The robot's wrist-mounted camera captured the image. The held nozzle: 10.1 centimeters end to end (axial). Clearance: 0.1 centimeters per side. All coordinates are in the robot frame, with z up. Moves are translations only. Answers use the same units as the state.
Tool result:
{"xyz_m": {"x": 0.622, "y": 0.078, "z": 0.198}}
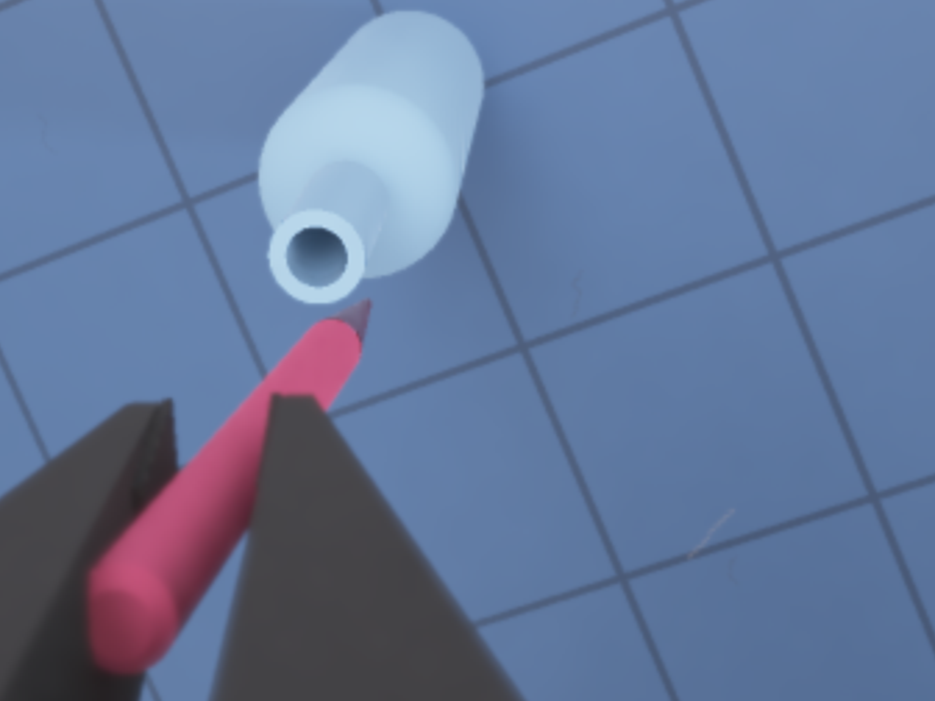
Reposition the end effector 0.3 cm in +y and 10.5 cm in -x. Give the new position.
{"x": 0.517, "y": 0.081, "z": 0.198}
